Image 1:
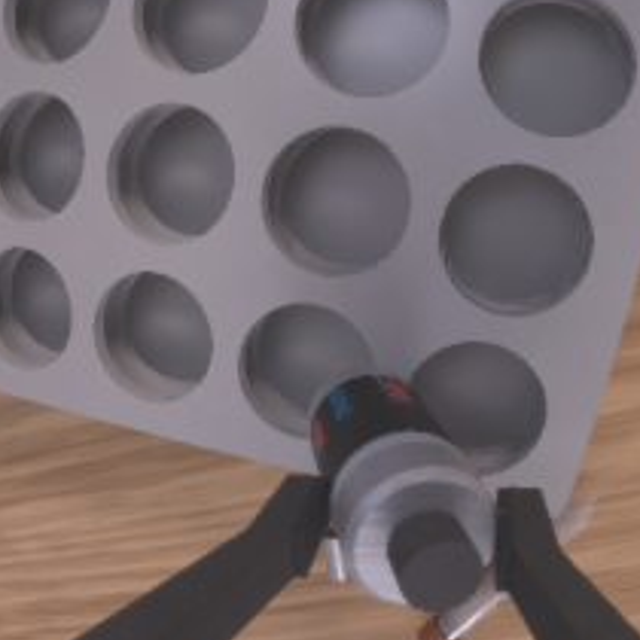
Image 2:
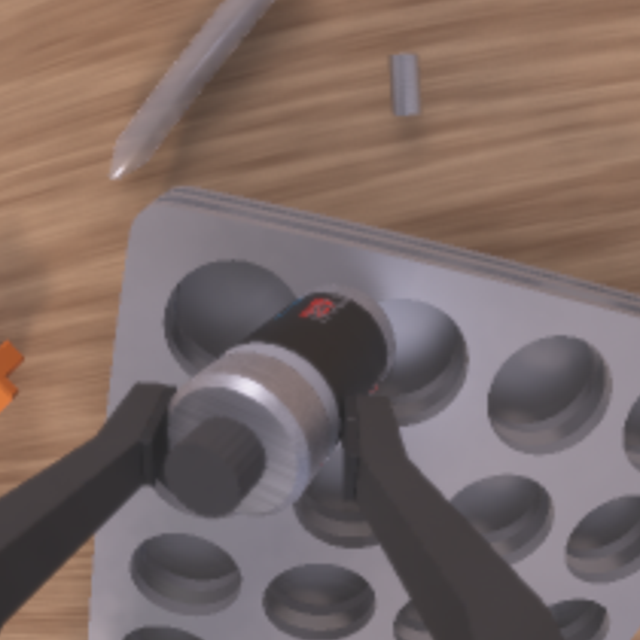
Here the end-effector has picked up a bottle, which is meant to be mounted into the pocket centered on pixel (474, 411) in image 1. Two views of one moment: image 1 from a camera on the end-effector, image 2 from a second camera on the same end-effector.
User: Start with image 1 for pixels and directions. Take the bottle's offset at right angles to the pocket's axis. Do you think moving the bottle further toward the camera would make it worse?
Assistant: No
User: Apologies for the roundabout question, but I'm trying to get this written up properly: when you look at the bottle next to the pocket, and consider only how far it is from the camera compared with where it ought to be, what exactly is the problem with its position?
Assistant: It's too far from the camera
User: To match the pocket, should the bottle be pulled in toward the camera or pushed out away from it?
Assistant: Pulled in
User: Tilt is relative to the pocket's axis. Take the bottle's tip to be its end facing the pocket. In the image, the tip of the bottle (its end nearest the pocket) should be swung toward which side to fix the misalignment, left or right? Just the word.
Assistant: right
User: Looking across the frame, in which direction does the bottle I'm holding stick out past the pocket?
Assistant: To the left.
